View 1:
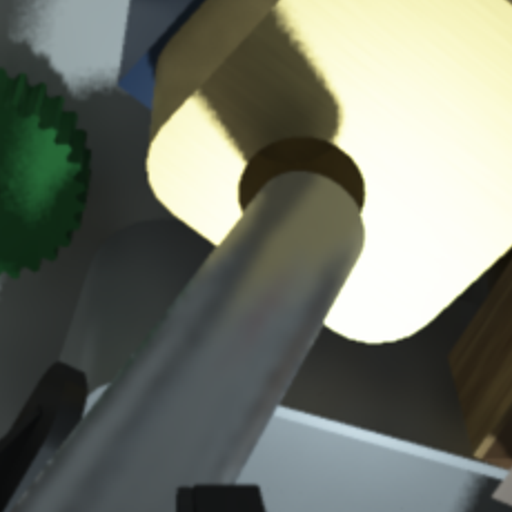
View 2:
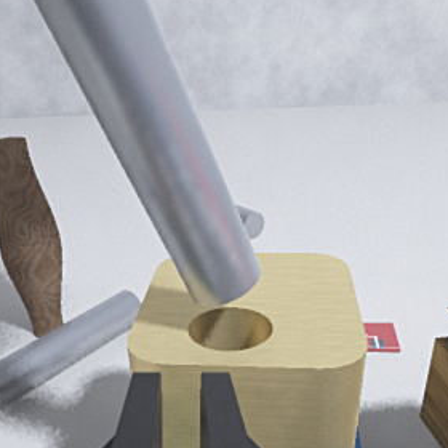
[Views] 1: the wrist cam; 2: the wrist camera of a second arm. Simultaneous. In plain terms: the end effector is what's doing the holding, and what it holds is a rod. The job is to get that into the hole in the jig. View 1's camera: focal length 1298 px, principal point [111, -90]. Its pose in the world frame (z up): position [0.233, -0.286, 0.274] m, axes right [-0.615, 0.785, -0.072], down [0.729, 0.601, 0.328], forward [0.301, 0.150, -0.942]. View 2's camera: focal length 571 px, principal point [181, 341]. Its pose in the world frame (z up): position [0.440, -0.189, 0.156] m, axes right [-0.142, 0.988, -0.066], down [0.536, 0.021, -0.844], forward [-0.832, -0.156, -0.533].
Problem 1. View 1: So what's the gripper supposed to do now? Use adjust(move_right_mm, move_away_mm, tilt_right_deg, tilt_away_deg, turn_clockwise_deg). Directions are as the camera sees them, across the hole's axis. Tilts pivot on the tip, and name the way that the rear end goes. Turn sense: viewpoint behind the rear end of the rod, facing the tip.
adjust(-0.5, 1.7, 20, 8, 0)
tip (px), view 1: [308, 226]
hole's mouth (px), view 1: [301, 193]
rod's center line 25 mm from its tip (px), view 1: [257, 302]
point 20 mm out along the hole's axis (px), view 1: [310, 262]
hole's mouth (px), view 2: [230, 327]
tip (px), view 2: [225, 281]
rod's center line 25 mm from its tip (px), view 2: [184, 195]
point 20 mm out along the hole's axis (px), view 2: [228, 256]
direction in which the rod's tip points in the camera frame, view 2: [0.41, 0.70, 0.58]
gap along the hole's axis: 0.0127 m
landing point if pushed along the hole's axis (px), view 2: [226, 324]
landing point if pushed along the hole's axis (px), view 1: [303, 184]

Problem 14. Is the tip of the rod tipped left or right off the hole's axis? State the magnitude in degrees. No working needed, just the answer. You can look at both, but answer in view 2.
19.9° right

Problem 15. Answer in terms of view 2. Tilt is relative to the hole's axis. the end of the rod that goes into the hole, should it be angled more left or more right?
left
